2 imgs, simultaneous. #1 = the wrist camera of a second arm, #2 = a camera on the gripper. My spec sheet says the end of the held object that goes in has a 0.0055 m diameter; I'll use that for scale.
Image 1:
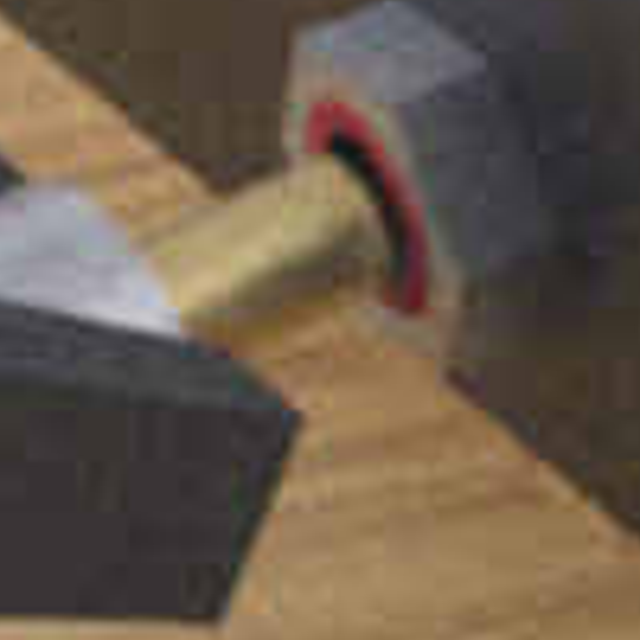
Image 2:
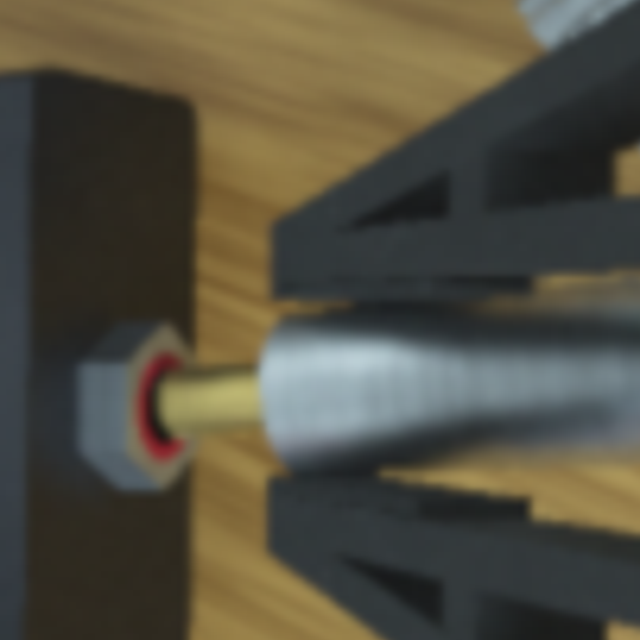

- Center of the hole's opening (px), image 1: (369, 208)
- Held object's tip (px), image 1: (364, 216)
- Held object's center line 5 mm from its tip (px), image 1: (251, 271)
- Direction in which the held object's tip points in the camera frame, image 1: [0.74, -0.45, 0.49]
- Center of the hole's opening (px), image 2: (164, 406)
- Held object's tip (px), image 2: (169, 403)
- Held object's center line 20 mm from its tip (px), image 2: (418, 386)
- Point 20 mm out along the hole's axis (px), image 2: (414, 416)
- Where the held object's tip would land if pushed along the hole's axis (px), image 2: (165, 403)
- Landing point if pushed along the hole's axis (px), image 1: (372, 212)
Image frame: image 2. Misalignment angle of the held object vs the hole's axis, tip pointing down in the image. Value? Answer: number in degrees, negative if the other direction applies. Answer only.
5.5
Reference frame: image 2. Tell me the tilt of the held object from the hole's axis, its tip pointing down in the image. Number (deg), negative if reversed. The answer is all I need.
5.5
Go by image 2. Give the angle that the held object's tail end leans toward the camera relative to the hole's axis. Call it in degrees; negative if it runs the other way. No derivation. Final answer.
0.3
